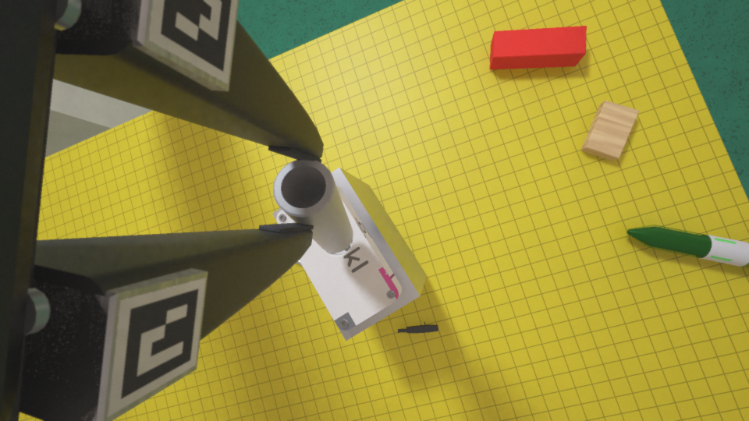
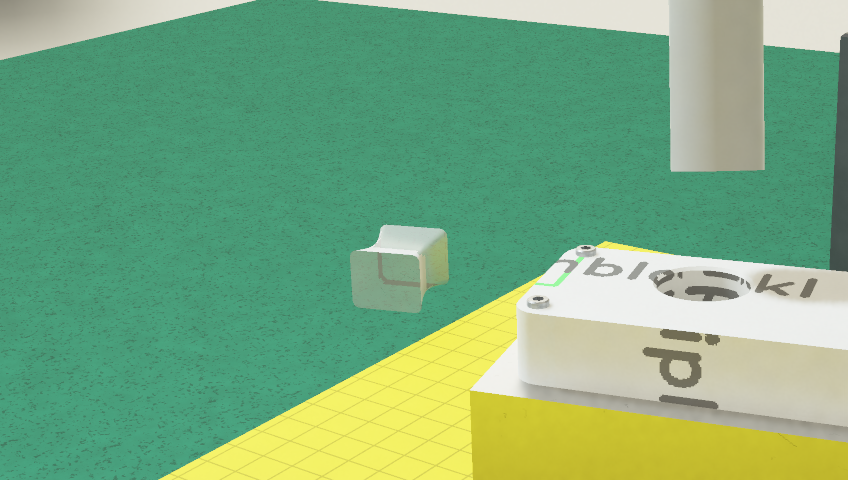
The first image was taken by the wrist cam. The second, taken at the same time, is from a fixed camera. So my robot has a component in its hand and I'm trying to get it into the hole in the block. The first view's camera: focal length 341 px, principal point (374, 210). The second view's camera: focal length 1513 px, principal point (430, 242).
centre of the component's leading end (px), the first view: (334, 234)
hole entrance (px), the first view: (336, 238)
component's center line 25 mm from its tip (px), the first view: (328, 225)
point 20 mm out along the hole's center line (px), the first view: (326, 239)
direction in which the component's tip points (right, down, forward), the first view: [0.02, 0.27, 0.96]
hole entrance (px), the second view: (703, 283)
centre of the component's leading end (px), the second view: (717, 170)
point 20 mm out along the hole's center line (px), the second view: (704, 206)
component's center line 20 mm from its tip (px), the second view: (716, 88)
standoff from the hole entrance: 27 mm
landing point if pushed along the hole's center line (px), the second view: (715, 272)
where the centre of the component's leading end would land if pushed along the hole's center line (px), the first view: (346, 233)
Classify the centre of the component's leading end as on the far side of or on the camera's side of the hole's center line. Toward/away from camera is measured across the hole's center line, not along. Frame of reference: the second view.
far side
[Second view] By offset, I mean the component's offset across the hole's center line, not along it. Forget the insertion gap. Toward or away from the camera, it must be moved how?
Toward the camera
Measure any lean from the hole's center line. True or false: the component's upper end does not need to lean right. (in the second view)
false
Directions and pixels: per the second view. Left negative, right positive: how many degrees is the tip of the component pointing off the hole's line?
2°
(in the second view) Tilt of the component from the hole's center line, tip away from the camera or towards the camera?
towards
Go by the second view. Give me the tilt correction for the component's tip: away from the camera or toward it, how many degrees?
Away from the camera, 16°
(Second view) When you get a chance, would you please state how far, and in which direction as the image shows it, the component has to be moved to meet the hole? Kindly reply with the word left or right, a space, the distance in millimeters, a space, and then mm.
left 3 mm
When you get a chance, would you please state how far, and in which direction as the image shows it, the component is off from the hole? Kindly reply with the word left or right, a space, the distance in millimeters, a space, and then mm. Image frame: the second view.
right 3 mm
